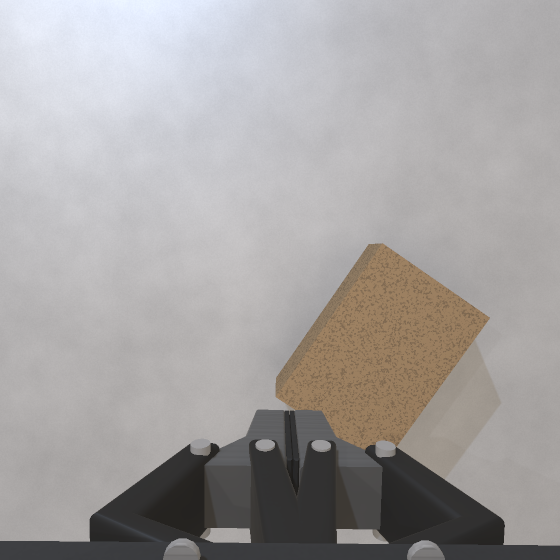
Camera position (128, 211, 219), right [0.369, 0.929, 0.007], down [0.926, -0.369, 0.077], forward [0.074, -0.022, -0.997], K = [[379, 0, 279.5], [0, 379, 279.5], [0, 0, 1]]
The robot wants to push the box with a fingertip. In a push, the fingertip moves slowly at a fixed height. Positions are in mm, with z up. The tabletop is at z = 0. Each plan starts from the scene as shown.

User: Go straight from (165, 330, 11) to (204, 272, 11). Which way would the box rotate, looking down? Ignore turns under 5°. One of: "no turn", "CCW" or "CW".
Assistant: CW

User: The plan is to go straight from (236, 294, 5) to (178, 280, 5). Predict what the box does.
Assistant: It slides, and turns counterclockwise by about 45° (seen from above).

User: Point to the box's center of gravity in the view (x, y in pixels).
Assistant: (374, 350)
